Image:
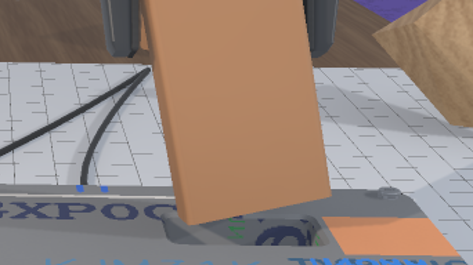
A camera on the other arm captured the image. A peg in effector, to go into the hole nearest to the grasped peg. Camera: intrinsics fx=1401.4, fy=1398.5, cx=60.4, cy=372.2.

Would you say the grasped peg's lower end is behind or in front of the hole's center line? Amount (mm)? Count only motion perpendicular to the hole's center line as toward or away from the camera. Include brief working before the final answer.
Bottom at [253, 206], hole at [243, 228]
Gap along the axis ≈ 5.2 mm
Pushed straight in, it lands at [251, 227]
Its miss has a component of 2.0 px away from the viewer
Scale that way ≈ 1.39 px/mm
Offset = 2.0 / 1.39 = 1.4 mm
=> Behind, 1.4 mm
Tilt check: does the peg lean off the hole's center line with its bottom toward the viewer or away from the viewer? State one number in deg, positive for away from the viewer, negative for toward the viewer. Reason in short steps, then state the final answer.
If it were straight, the peg would be seen about 72° from end-on
It's seen about 81° from end-on
Its top leans 81 - 72 = 9° away from the viewer, so its bottom points toward the viewer
=> -9
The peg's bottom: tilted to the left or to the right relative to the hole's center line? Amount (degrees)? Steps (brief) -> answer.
Bottom at [253, 206]
30 mm back along its center line: [231, 75]
If it were straight, that would be at [264, 76]
The difference has a component of 33.0 px to the left
At about 4.51 px/mm, that's 33.0 / 4.51 = 7.3 mm
Its top leans asin(7.3 / 30) = 14° that way, so its bottom points to the right
=> Right, 14°
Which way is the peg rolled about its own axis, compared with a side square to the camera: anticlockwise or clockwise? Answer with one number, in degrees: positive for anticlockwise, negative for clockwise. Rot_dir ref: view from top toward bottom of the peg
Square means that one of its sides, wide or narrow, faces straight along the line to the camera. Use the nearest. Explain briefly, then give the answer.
Across its bottom, its midline runs from [182, 220] to [323, 191]
Square to the camera, that would run from [182, 218] to [325, 193]
So it's rolled about 10° anticlockwise
=> 10
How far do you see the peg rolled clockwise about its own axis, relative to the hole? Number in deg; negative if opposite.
-2
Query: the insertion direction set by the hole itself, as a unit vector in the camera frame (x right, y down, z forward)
[-0.03, 0.91, 0.42]
